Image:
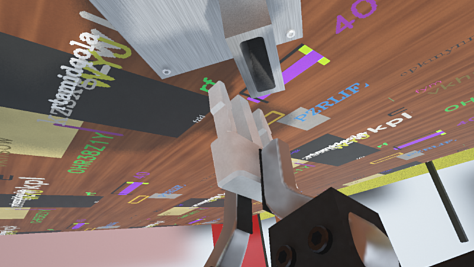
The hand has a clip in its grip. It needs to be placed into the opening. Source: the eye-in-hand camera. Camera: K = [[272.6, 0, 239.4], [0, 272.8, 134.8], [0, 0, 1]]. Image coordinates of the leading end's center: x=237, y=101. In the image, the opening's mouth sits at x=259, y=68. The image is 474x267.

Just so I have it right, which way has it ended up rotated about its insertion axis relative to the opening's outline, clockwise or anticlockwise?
Anticlockwise
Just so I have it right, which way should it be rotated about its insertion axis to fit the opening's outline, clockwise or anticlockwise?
Clockwise
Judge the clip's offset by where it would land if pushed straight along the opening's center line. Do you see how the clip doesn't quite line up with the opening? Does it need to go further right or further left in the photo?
It needs to go further right.
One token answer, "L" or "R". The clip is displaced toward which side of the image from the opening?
L
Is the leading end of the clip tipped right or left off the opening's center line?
left
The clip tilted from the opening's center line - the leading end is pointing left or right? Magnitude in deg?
left, 6 degrees
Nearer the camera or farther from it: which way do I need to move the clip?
Nearer the camera.
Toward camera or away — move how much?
14.2 mm toward the camera.
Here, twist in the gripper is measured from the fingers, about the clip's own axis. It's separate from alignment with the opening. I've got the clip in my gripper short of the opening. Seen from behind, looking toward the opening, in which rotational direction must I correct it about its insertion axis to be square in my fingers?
Counter-clockwise
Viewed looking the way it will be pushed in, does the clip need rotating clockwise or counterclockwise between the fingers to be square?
counterclockwise
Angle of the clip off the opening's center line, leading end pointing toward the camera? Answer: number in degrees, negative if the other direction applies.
-15
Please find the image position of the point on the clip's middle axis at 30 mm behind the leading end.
x=255, y=163
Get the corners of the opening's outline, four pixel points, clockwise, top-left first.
x=238, y=42, x=262, y=35, x=276, y=87, x=257, y=92
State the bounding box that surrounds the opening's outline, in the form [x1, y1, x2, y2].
[238, 35, 276, 92]
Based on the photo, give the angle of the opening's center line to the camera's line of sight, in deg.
53 degrees
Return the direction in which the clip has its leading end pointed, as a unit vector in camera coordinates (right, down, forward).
[-0.21, -0.75, 0.63]
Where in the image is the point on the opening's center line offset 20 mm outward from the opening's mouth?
x=270, y=118
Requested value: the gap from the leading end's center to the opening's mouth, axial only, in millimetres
2.9 mm
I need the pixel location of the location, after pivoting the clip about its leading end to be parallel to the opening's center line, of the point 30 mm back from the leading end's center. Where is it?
x=249, y=174
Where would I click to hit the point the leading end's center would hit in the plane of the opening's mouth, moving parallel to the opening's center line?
x=235, y=95
